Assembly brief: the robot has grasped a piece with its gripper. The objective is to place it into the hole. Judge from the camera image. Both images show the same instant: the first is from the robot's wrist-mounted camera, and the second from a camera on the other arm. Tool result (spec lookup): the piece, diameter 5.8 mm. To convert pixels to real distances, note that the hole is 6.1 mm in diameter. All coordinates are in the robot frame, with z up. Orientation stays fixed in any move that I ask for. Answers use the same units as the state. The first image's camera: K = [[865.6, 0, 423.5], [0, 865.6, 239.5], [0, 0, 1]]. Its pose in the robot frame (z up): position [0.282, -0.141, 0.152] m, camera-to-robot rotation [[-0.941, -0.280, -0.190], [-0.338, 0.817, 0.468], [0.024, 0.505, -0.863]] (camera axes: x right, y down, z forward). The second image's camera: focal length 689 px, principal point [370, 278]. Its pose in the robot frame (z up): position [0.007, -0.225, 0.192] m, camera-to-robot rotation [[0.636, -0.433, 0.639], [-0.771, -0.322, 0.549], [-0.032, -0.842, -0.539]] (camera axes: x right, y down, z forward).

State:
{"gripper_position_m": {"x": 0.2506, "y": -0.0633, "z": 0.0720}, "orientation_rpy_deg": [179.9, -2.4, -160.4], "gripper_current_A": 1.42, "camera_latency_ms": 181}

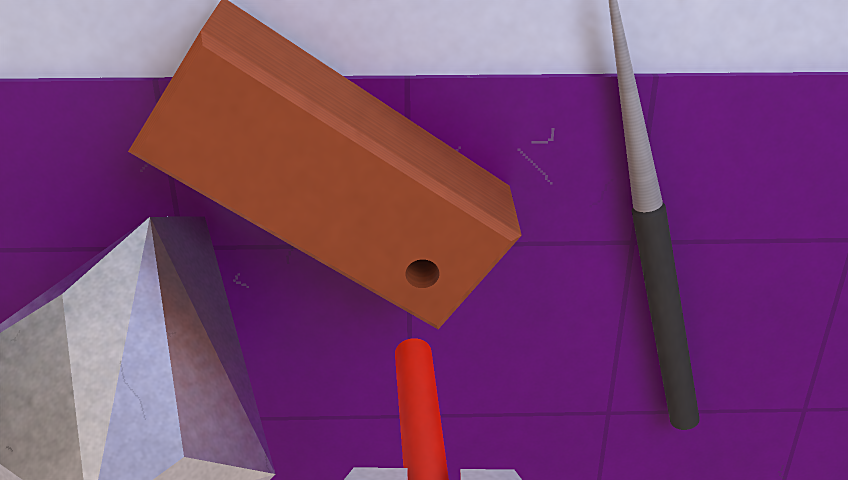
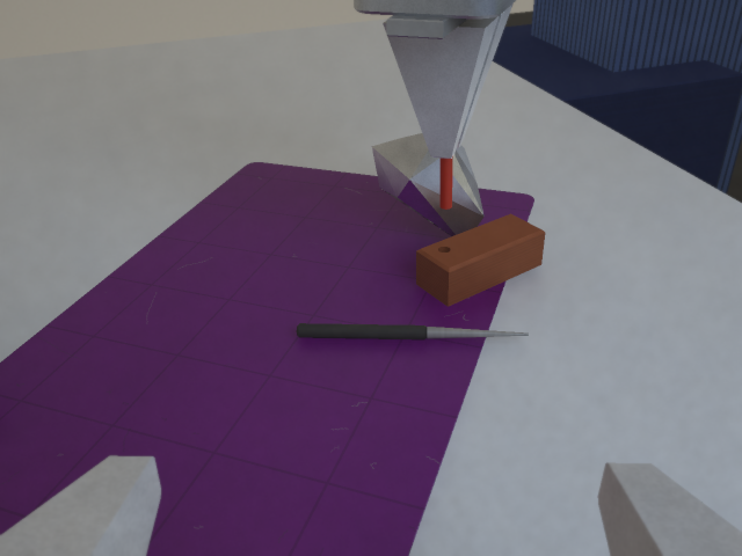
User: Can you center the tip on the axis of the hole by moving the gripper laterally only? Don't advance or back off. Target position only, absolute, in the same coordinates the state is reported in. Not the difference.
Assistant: {"x": 0.2489, "y": -0.0642, "z": 0.0720}

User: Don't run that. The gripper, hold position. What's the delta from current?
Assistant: {"x": 0.0000, "y": 0.0000, "z": 0.0000}
